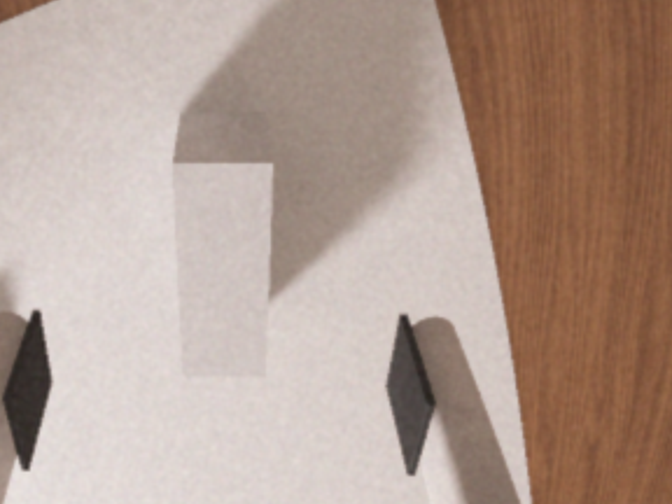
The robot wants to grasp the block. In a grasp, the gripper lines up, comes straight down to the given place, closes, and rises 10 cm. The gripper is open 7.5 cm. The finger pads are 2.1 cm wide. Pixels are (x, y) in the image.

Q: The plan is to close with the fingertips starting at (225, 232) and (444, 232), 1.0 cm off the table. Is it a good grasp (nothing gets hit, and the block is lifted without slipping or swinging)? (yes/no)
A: no
